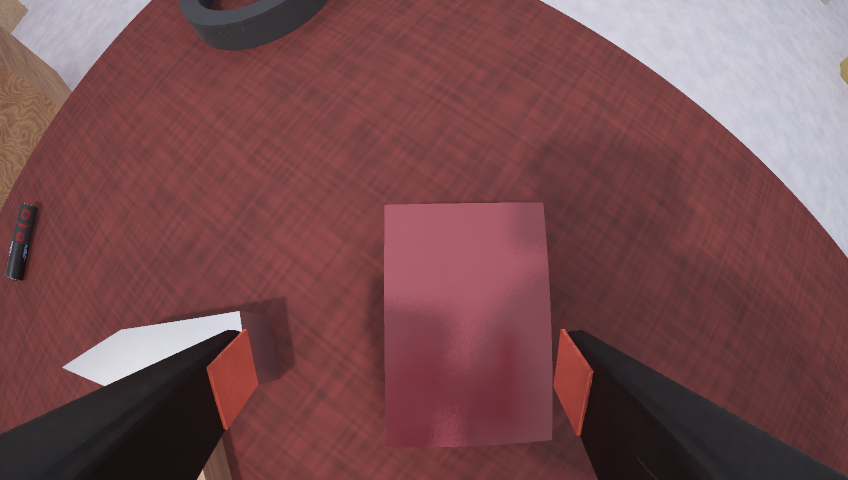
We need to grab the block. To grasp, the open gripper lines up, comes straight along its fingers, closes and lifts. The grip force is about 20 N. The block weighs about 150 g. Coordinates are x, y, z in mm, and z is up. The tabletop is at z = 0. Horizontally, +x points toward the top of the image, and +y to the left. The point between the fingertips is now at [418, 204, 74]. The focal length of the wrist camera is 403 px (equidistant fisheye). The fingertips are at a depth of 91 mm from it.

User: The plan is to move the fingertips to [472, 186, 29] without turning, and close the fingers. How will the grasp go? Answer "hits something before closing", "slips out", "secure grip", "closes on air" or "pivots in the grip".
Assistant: secure grip

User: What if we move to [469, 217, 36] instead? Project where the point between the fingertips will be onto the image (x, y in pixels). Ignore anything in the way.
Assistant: [373, 201]

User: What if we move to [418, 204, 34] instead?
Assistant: [410, 353]
